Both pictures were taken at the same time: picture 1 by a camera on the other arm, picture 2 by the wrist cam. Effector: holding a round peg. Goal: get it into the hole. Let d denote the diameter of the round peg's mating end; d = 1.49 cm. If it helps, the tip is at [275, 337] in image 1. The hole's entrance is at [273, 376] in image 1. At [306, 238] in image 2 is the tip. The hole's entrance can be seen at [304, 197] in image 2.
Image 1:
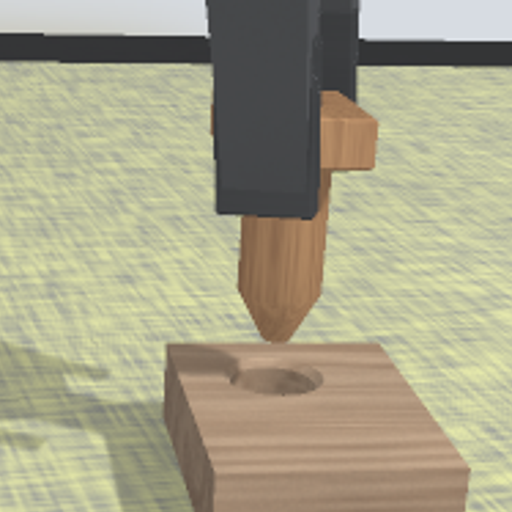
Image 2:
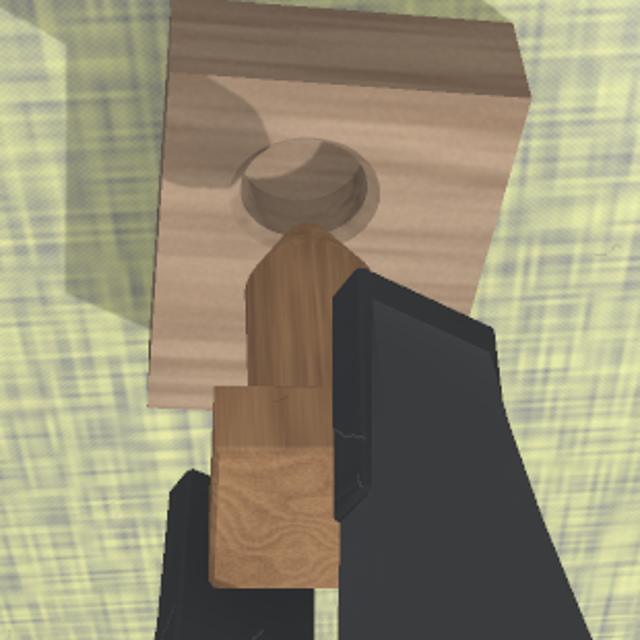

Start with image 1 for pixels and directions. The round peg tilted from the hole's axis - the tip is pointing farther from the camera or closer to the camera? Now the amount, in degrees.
0°
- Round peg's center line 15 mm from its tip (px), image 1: [281, 256]
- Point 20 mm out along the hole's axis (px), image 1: [281, 269]
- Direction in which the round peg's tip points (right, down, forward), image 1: [-0.07, 0.91, 0.41]
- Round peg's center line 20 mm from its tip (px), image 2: [315, 363]
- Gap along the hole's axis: 7.4 mm
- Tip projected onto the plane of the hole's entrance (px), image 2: [303, 197]
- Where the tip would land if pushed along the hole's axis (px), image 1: [272, 376]
